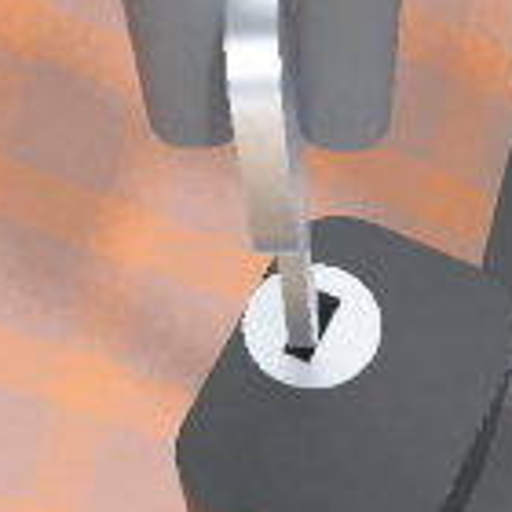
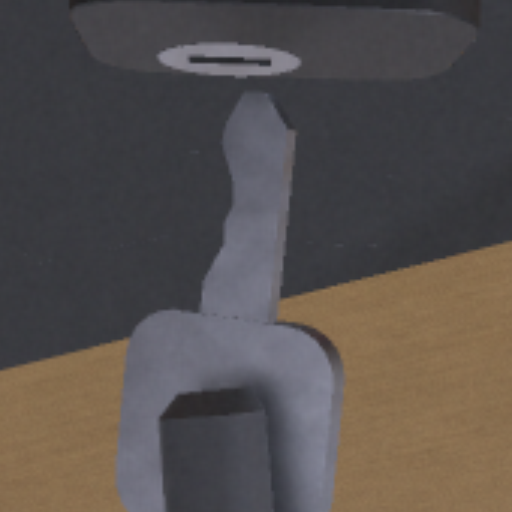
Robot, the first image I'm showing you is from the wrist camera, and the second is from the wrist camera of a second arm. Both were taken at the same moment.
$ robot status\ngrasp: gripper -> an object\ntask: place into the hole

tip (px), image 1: (305, 335)
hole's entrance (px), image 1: (312, 325)
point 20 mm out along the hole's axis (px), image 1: (312, 193)
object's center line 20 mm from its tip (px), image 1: (285, 174)
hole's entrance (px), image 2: (229, 60)
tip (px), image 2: (260, 93)
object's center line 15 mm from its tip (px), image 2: (244, 258)
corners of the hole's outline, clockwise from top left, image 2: (187, 55), (271, 58), (270, 65), (189, 62)
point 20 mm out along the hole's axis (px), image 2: (225, 281)
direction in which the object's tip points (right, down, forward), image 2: [0.10, -0.99, -0.06]
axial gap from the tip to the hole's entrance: 3.0 mm
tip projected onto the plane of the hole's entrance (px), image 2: (260, 59)
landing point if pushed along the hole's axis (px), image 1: (305, 352)
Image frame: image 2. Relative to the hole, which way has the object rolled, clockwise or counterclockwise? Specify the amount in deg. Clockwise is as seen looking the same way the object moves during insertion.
24° counterclockwise
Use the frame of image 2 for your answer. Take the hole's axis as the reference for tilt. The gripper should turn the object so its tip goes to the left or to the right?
So the tip goes to the left.
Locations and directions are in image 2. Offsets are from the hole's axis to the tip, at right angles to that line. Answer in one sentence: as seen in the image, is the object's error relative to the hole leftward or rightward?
Its error is rightward.
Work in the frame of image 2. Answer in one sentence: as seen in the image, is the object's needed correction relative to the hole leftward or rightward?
Its needed correction is leftward.
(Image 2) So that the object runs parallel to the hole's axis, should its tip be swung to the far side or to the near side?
far side
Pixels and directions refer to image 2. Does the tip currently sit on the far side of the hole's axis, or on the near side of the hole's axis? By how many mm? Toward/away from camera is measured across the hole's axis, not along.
0.6 mm to the near side
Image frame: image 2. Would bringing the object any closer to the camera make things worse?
Yes
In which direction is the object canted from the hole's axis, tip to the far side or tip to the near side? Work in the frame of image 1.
near side
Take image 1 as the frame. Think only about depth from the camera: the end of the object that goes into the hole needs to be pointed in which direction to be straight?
Away from the camera
